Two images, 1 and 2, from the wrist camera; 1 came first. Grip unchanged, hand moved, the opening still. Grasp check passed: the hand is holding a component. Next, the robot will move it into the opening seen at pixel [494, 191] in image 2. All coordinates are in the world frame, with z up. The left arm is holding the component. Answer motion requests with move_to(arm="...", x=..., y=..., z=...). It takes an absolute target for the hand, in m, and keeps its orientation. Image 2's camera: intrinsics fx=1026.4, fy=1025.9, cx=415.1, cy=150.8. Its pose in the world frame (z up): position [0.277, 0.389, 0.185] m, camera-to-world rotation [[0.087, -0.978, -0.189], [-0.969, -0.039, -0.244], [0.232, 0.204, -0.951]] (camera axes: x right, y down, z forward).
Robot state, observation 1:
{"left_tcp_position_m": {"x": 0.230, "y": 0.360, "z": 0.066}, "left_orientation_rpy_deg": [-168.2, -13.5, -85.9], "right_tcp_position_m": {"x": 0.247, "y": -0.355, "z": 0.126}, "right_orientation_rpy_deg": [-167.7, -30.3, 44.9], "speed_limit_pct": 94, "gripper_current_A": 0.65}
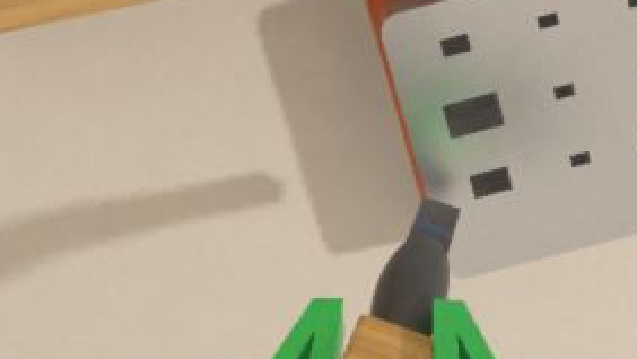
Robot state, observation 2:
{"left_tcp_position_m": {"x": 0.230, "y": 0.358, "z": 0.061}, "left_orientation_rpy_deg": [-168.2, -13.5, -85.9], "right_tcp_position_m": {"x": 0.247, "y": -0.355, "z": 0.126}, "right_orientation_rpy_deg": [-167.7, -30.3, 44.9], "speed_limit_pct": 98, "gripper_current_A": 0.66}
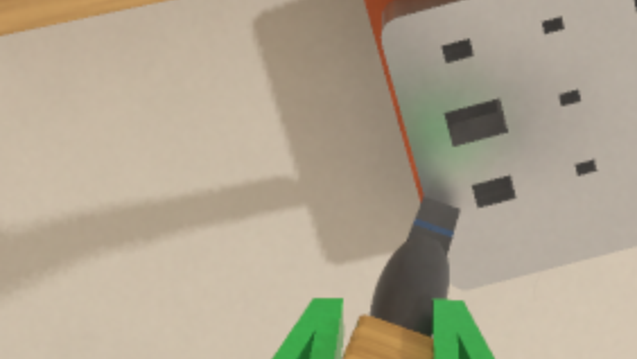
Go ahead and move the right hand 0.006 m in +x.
move_to(arm="right", x=0.253, y=-0.355, z=0.126)
